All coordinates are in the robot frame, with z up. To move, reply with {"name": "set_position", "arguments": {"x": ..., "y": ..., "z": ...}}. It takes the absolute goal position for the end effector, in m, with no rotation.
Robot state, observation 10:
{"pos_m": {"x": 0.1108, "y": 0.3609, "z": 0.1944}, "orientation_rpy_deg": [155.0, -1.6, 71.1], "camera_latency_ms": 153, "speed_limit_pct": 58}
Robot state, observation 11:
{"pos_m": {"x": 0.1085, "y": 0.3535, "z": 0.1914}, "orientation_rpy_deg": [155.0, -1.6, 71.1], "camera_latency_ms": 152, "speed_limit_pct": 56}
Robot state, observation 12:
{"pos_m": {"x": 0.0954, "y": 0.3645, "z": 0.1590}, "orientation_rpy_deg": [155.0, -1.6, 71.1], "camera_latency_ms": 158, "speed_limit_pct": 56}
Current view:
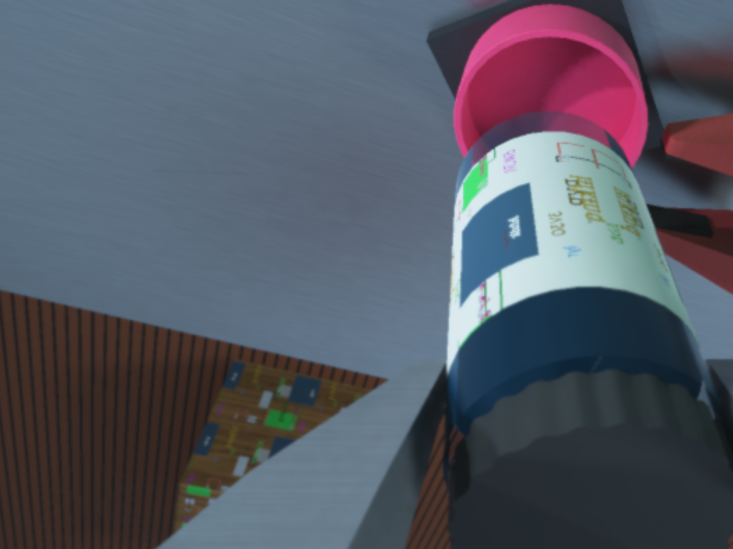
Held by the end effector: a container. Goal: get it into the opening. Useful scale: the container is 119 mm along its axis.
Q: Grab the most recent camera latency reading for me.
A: 158 ms
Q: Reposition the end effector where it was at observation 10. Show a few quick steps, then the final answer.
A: Now at {"x": 0.0954, "y": 0.3645, "z": 0.1590}
Move by {"x": 0.0154, "y": -0.0036, "z": 0.0354}
x: 0.0954 + 0.0154 = 0.1108
y: 0.3645 - 0.0036 = 0.3609
z: 0.1590 + 0.0354 = 0.1944
Answer: {"name": "set_position", "arguments": {"x": 0.1108, "y": 0.3609, "z": 0.1944}}
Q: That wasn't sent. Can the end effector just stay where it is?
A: {"name": "set_position", "arguments": {"x": 0.0954, "y": 0.3645, "z": 0.1590}}
